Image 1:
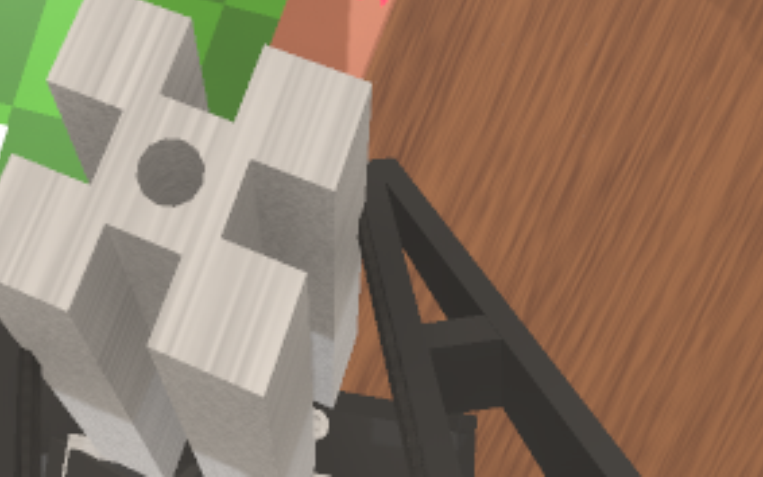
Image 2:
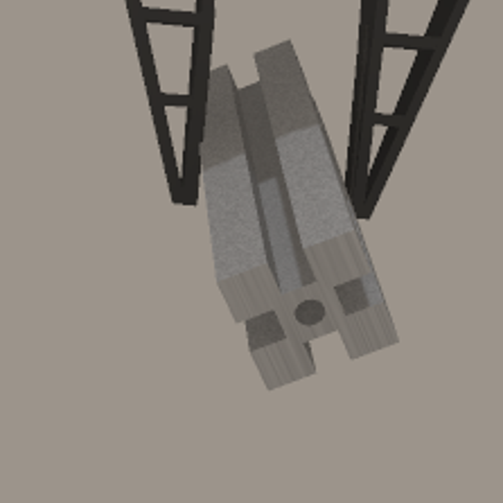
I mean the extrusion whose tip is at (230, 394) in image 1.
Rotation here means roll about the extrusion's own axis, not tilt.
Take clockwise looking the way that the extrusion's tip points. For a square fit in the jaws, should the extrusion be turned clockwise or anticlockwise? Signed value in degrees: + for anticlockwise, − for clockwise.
+29

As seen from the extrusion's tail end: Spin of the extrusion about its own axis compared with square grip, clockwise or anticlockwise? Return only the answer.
Clockwise

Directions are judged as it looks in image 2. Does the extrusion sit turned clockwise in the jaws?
No

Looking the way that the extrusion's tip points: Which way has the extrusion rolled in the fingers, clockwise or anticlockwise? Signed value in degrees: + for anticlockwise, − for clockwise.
-29
